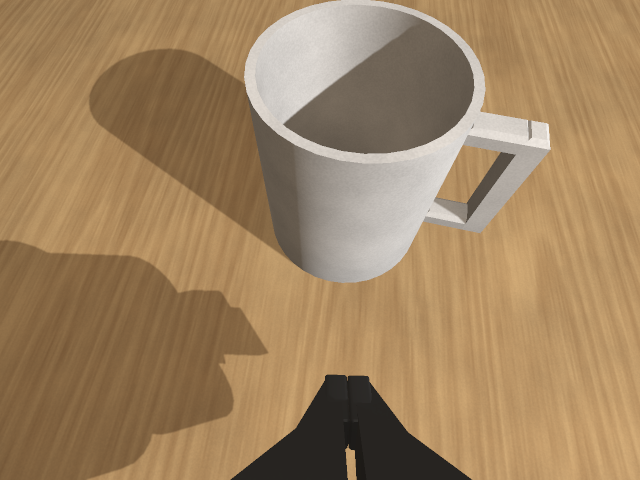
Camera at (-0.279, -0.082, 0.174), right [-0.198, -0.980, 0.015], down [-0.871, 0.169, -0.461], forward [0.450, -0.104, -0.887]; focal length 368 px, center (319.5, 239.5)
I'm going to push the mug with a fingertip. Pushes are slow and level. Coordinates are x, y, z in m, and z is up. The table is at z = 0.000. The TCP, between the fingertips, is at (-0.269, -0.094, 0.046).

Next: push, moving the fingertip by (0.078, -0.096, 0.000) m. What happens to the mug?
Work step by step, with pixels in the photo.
The push goes from (346, 388) to (514, 159).
In the photo, it goes mostly up.
The center of mass is at (363, 173). Projected to the push's height, it's at (364, 164).
The push's line passes right of the center of mass.
Pushing up, right of the center of mass, turns it counterclockwise.
Answer: It slides, and turns counterclockwise by about 25° (seen from above).
